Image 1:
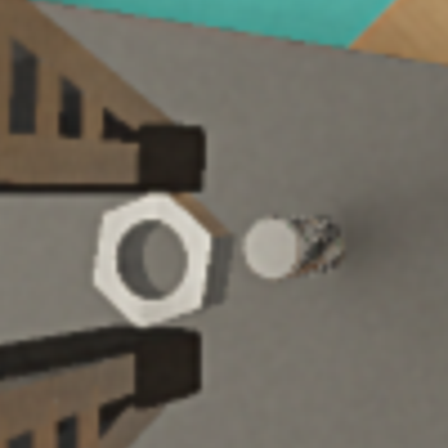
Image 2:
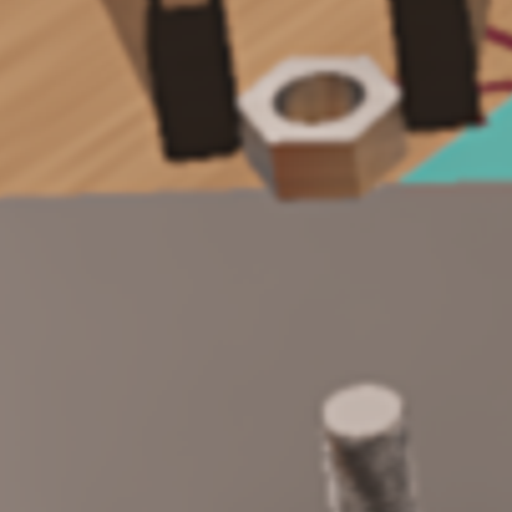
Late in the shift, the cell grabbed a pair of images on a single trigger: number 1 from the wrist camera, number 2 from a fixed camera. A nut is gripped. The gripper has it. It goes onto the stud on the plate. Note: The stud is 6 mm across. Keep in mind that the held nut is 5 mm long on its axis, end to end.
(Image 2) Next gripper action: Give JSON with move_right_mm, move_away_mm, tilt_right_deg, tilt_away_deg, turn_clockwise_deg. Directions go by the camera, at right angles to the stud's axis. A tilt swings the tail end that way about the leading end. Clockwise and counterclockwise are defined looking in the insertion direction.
{"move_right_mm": 0.0, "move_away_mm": 0.1, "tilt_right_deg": 0, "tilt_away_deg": 0, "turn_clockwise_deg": 0}
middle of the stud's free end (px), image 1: [271, 248]
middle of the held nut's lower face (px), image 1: [178, 257]
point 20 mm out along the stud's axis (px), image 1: [182, 257]
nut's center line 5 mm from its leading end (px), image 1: [151, 259]
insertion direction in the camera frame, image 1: [0.23, 0.01, 0.97]
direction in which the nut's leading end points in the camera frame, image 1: [0.23, 0.01, 0.97]
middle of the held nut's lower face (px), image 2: [327, 161]
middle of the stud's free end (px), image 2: [362, 410]
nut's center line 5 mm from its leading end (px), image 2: [319, 99]
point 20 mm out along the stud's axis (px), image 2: [329, 174]
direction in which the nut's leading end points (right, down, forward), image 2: [0.11, 0.85, 0.51]
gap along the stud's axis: 21.1 mm
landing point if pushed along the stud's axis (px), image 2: [362, 411]
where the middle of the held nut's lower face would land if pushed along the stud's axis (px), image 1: [272, 249]

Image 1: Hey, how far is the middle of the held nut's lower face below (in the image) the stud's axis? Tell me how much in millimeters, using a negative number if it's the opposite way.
0.0
